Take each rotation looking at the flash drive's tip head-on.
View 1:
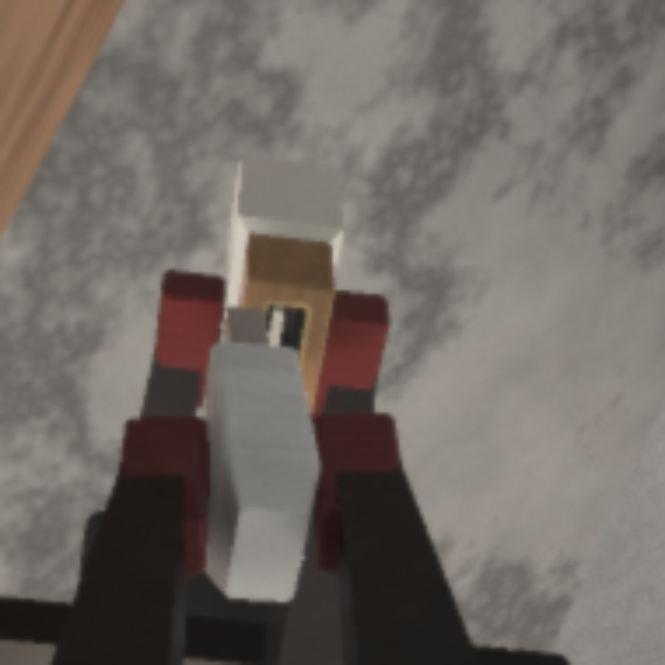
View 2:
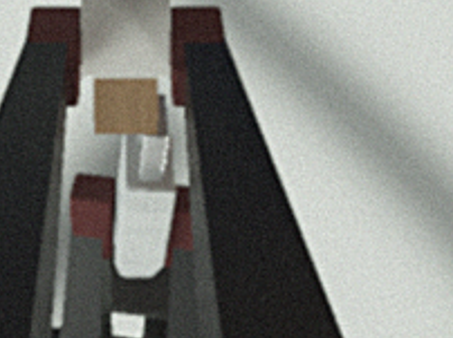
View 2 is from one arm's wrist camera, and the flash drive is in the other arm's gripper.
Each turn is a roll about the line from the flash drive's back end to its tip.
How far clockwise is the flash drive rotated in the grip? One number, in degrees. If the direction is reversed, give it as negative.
-9
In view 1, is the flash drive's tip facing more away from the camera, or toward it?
away
